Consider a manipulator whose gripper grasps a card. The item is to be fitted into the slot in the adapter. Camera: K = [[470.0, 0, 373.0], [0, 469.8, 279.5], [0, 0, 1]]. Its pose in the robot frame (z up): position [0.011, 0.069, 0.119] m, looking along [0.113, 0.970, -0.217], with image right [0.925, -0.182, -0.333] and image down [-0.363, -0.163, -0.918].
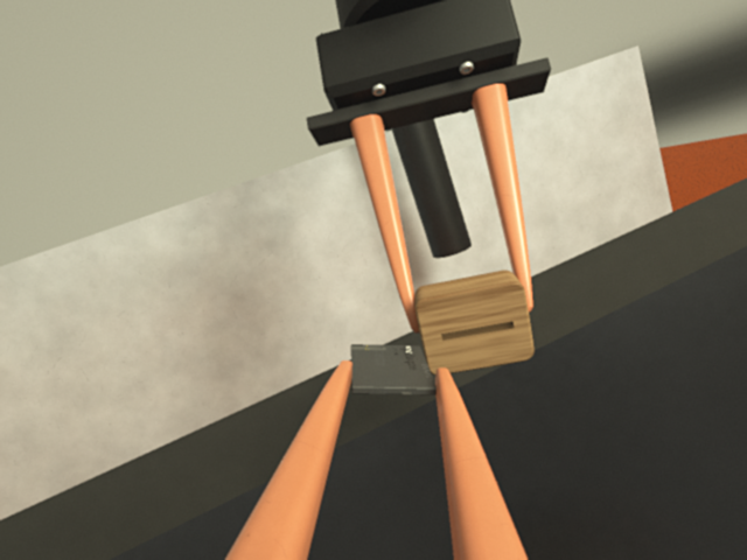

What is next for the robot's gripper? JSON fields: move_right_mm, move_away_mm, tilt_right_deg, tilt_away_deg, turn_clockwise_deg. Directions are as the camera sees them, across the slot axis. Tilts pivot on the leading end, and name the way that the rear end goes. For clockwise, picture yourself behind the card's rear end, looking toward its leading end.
{"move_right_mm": 32.0, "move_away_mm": -2.0, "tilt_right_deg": -8, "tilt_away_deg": 1, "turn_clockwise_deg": -16}
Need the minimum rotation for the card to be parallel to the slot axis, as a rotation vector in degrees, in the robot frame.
[-1, 0, -8]
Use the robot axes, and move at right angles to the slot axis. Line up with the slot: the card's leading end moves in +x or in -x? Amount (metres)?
+x, 0.031 m
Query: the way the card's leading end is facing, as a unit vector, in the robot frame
[0.14, 0.99, 0.03]
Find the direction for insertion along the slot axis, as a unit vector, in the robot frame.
[0.28, 0.96, 0.02]
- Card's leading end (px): (385, 347)
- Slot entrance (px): (477, 331)
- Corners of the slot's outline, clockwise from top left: (441, 334), (513, 321), (514, 328), (442, 341)
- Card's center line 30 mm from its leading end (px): (394, 387)
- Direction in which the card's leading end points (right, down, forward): [-0.06, -0.24, 0.97]
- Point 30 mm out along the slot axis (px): (492, 371)
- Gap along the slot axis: 0.002 m
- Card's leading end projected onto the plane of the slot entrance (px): (385, 345)
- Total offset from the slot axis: 0.032 m
